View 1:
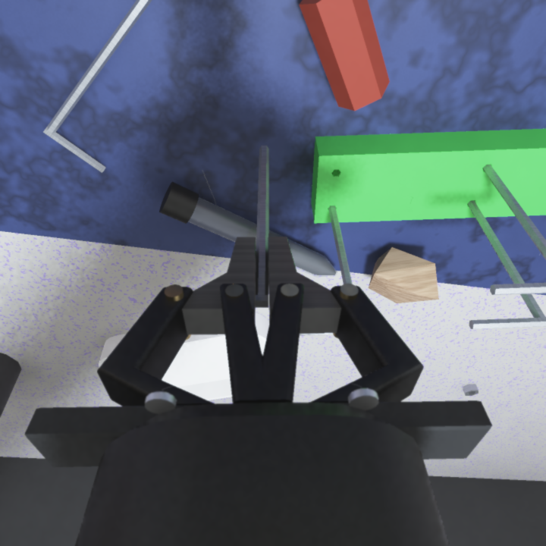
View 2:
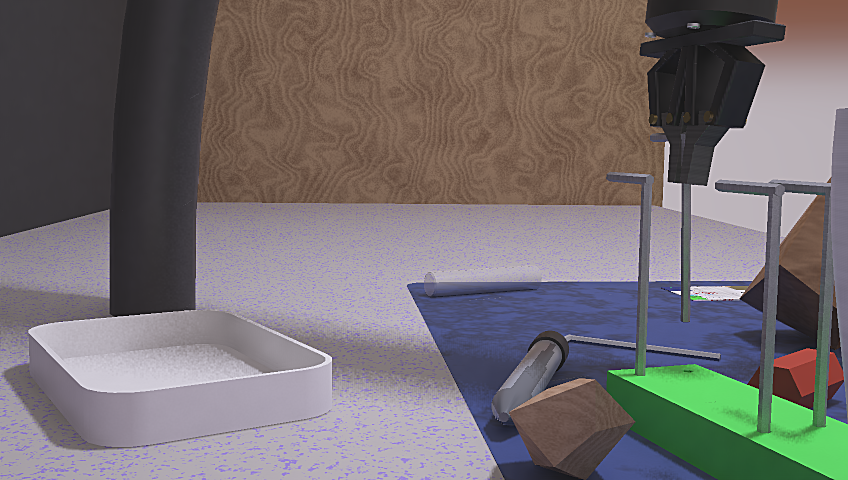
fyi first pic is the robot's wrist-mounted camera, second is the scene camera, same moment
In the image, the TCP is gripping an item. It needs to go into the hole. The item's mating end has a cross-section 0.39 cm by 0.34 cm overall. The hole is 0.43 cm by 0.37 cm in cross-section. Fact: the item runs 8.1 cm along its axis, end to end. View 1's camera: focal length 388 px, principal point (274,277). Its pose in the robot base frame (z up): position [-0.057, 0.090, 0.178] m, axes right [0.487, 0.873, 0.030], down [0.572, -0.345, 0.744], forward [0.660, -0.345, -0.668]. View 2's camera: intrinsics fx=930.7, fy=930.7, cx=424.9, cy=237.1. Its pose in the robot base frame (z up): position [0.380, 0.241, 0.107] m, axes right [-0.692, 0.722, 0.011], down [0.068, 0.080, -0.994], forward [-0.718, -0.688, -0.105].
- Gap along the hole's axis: 12 mm
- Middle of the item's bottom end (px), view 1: (264,148)
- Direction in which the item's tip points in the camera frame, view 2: [0.02, 1.00, 0.09]
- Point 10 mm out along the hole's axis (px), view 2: (688,345)
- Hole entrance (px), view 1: (336,173)
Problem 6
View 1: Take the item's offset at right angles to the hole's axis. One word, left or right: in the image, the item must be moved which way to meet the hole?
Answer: right
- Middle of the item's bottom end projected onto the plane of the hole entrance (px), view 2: (684,349)
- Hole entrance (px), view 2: (687,370)
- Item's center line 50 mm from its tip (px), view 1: (262,230)
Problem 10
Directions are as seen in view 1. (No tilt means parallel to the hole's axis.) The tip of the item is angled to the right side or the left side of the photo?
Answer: It is angled to the right side.
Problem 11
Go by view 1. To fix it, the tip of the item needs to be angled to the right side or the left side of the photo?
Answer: It needs to be angled to the left side.
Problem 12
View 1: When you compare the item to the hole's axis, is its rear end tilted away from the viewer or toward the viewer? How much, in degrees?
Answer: Away, 1°
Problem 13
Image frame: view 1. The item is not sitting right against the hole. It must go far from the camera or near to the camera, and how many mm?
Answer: Far from the camera, by 26 mm.
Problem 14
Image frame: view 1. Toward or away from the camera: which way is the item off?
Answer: Toward the camera
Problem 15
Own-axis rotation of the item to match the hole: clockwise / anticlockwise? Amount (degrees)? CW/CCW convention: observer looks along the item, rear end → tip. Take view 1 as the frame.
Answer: Hard to tell from this view: somewhere between 18° clockwise and 13° anticlockwise. I'd look again from closer, or from another side.
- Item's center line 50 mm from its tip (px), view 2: (686,205)
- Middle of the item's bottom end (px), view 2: (685,321)
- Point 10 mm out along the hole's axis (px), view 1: (339,185)
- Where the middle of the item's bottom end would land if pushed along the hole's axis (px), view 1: (263,134)
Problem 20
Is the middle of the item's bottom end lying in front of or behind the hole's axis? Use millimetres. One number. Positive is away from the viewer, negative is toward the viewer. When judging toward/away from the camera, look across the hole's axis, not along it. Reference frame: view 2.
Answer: +40
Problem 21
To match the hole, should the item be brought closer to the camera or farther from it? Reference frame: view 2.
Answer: Closer
